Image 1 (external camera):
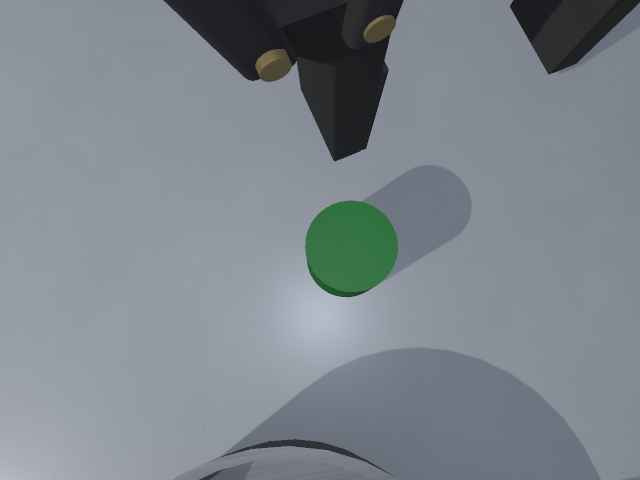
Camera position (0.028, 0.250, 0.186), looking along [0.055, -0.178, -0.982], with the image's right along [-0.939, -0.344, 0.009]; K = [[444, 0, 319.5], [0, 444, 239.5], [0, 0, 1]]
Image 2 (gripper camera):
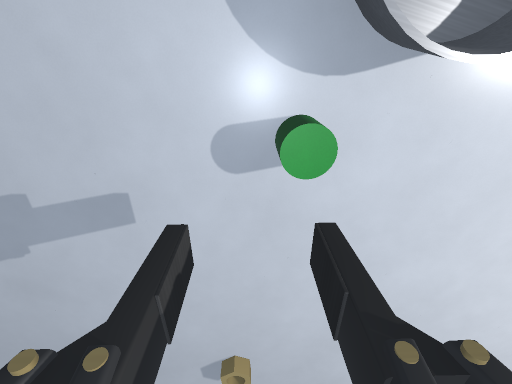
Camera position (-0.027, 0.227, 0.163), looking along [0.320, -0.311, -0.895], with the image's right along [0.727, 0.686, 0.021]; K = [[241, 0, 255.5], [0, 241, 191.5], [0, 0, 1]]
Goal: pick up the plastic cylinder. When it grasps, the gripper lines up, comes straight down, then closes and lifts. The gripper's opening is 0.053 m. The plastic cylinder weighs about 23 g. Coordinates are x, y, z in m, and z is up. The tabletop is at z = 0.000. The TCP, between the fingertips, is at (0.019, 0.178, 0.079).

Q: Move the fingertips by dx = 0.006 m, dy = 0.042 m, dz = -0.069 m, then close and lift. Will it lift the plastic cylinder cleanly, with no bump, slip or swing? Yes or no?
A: Yes

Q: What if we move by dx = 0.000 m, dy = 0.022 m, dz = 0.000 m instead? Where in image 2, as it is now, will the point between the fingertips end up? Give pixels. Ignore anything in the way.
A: (289, 212)

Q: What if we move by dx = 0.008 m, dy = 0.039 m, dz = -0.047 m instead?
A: (308, 159)

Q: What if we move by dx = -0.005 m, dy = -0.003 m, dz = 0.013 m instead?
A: (236, 263)

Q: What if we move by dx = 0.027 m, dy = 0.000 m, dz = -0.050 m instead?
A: (281, 217)
